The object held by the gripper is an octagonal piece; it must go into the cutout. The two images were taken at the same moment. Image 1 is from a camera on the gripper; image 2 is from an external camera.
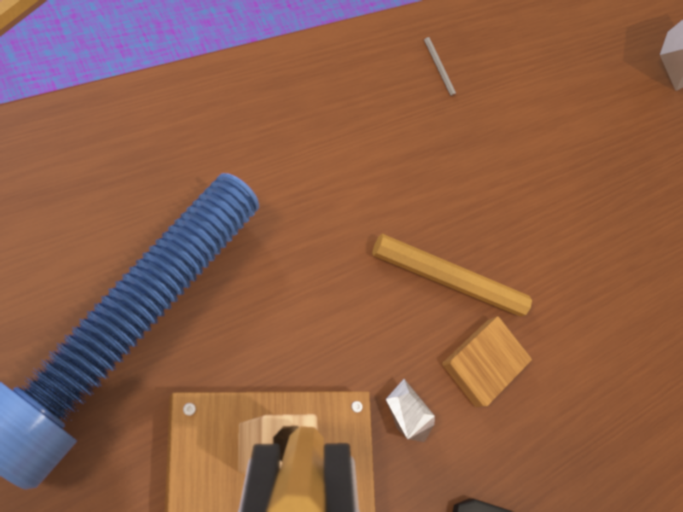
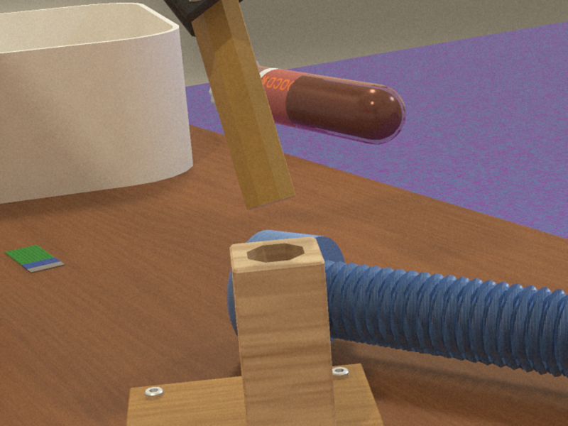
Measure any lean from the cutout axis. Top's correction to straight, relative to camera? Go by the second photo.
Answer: 17° toward the camera.

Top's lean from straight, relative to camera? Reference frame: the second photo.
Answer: 17° away from the camera.

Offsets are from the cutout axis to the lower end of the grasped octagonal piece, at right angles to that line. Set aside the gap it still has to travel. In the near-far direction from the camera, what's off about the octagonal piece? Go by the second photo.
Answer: It's too near the camera.

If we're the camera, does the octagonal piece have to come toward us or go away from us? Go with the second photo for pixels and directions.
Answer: away from us

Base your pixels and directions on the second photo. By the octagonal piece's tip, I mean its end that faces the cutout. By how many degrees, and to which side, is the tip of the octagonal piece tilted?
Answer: 12° to the right

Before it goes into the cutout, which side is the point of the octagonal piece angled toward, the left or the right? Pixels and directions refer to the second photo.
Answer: It's angled toward the right.
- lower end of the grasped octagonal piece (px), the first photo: [306, 443]
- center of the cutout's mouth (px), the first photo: [290, 444]
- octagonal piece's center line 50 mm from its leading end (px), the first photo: [299, 489]
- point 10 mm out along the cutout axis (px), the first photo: [300, 443]
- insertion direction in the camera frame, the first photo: [-0.33, 0.29, 0.90]
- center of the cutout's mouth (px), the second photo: [275, 252]
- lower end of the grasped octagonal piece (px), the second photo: [271, 203]
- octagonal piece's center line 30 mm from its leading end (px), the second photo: [225, 45]
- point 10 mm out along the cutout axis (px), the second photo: [271, 201]
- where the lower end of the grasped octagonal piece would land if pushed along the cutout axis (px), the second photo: [276, 255]
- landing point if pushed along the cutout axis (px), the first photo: [296, 444]

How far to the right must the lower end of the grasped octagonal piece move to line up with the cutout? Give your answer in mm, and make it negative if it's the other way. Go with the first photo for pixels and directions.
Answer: -1.7

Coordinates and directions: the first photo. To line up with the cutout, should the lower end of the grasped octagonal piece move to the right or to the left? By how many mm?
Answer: left, 1.7 mm
